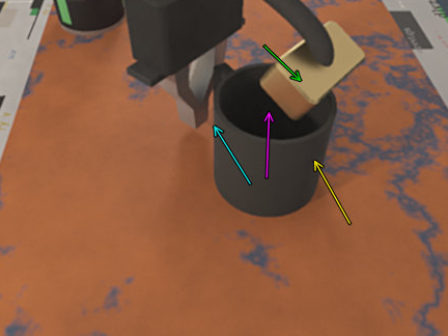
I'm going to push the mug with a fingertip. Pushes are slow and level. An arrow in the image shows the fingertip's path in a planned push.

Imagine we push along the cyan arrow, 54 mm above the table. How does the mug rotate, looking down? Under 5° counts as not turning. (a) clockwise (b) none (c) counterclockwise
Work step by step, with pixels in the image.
The push goes from (250, 183) to (214, 126).
In the image, it goes mostly up.
The center of mass is at (264, 142). Projected to the push's height, it's at (266, 121).
The push's line passes left of the center of mass.
Pushing up, left of the center of mass, turns it clockwise.
Answer: a
